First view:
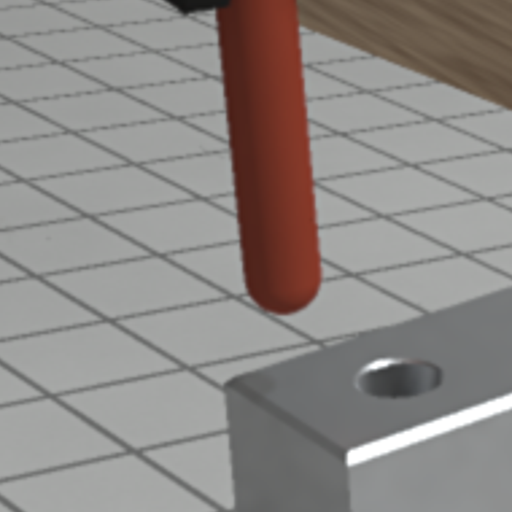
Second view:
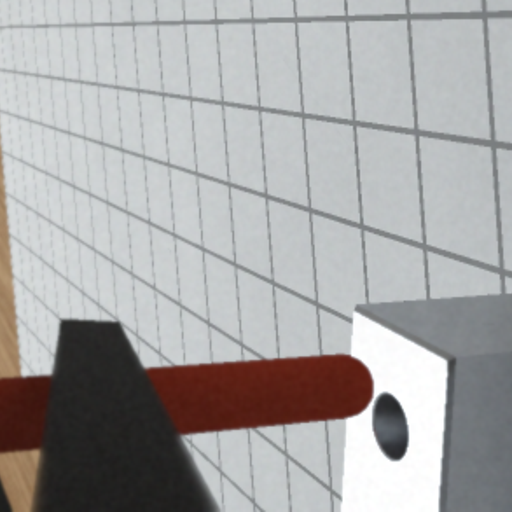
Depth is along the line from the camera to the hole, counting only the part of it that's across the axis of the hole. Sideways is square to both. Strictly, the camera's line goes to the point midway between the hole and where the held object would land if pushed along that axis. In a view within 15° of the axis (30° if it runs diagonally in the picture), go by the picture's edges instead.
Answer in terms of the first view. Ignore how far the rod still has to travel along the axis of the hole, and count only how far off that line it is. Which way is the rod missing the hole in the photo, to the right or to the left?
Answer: It's missing it to the left.
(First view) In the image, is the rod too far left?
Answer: Yes
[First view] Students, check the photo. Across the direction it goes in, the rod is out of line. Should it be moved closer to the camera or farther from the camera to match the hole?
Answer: Closer
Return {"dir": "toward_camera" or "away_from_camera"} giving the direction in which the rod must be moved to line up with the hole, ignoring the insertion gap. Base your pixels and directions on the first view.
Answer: {"dir": "toward_camera"}
